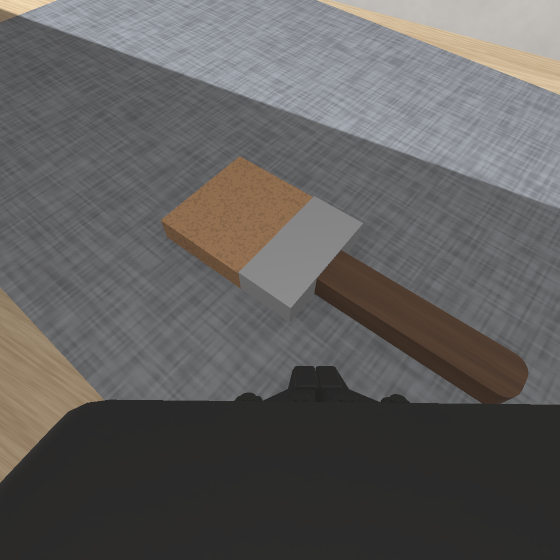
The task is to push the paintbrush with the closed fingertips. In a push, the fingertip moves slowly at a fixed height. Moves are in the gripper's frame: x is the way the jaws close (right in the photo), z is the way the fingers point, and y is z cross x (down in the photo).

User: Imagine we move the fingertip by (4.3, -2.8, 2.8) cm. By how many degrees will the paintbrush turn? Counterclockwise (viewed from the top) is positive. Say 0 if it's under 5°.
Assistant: 22
